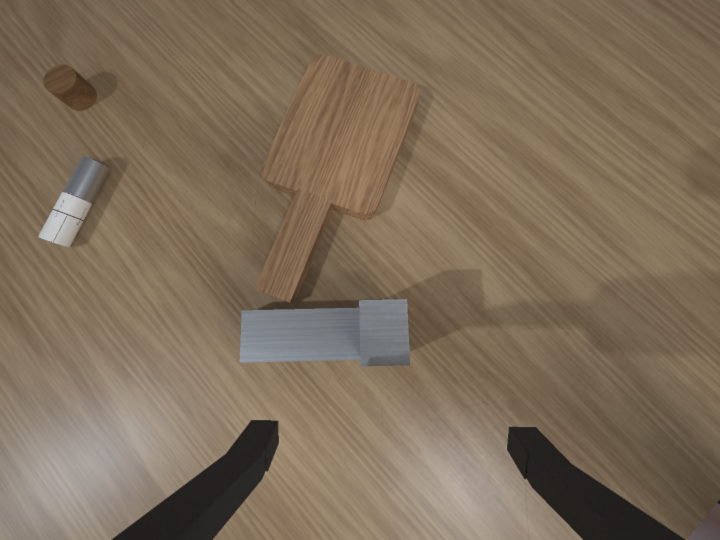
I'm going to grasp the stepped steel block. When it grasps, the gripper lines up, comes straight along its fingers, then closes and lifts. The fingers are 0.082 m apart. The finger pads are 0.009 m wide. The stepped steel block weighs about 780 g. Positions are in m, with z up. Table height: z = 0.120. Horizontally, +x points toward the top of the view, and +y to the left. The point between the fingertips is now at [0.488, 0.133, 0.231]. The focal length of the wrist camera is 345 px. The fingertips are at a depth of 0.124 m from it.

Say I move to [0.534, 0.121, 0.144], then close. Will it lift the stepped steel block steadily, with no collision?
Yes.

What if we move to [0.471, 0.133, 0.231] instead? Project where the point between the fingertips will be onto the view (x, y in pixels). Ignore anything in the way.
[393, 486]

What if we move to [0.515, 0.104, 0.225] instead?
[465, 355]

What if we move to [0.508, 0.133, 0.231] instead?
[391, 375]

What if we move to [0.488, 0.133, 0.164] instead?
[383, 400]

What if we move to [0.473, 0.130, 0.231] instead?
[400, 479]

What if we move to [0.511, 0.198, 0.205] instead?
[241, 362]

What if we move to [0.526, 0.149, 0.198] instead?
[351, 328]

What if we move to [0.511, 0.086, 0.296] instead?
[672, 398]
